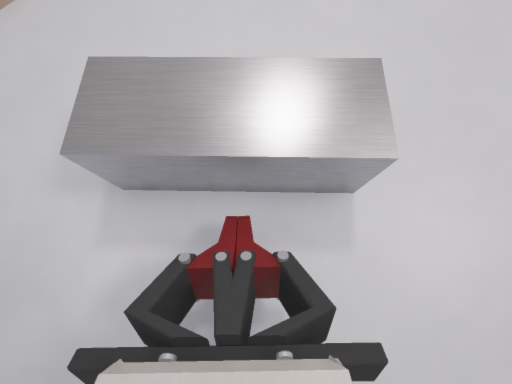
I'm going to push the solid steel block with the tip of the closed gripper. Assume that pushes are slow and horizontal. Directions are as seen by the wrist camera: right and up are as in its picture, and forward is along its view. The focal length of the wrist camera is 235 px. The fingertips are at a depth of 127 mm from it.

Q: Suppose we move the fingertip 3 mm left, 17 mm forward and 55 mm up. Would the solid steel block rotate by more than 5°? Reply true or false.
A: false
